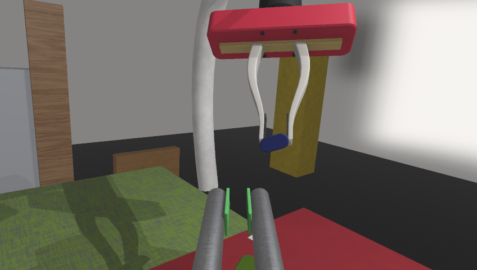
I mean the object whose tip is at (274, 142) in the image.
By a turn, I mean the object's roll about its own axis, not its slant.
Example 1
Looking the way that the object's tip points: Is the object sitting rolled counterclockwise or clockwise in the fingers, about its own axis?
Clockwise
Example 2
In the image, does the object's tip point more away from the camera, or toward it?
Toward
